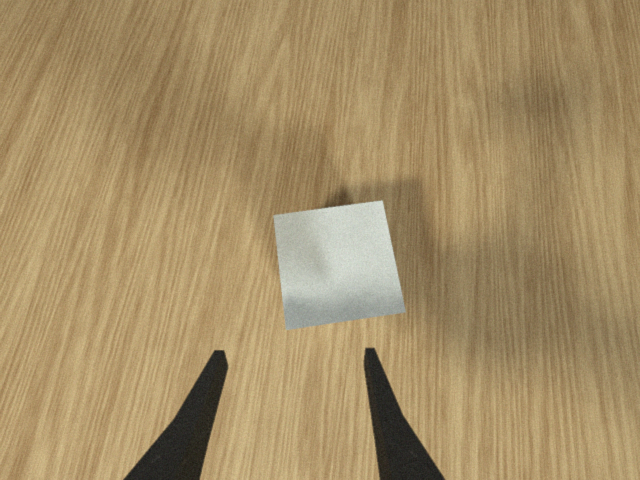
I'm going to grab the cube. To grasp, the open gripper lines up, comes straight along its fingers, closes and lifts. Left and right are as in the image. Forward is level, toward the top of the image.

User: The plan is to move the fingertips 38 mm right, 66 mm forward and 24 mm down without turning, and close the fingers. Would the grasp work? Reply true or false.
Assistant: false
